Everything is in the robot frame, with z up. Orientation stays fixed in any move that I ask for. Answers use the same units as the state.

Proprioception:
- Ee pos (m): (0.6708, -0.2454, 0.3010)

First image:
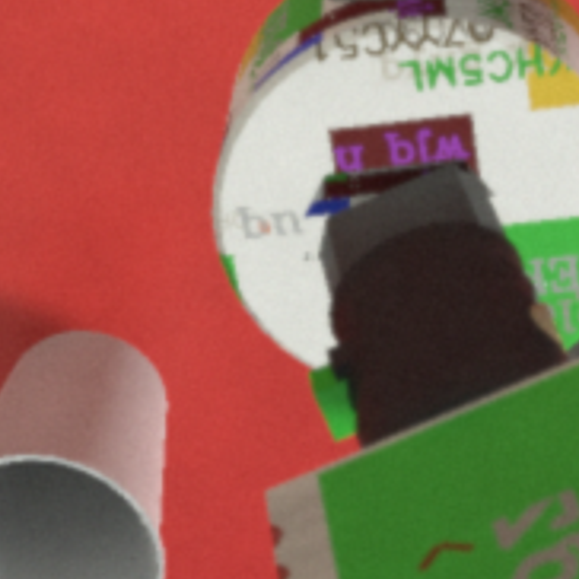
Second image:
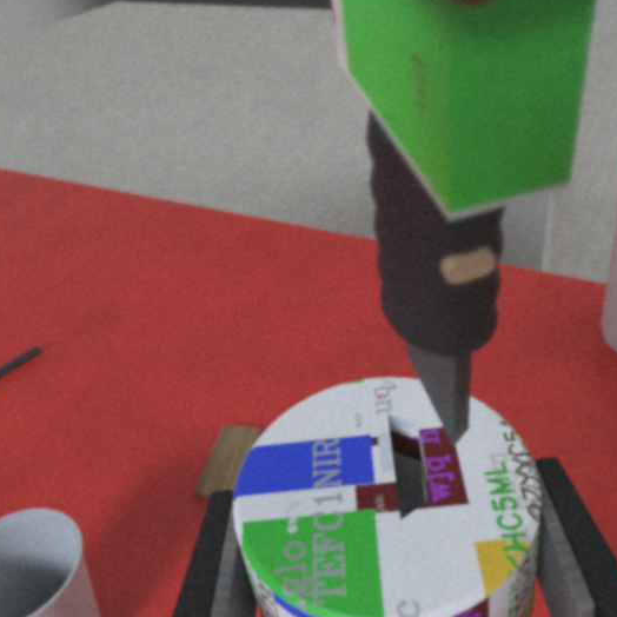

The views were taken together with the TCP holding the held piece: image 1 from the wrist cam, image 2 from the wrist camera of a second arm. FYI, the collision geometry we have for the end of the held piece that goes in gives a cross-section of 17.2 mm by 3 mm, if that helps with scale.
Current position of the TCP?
(0.6708, -0.2454, 0.3010)
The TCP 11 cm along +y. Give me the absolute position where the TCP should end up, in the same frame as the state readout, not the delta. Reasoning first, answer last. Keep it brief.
Now at (0.6708, -0.2454, 0.3010)
Move by (0.0000, 0.1100, 0.0000)
x: 0.6708 + 0.0000 = 0.6708
y: -0.2454 + 0.1100 = -0.1354
z: 0.3010 + 0.0000 = 0.3010
Answer: (0.6708, -0.1354, 0.3010)
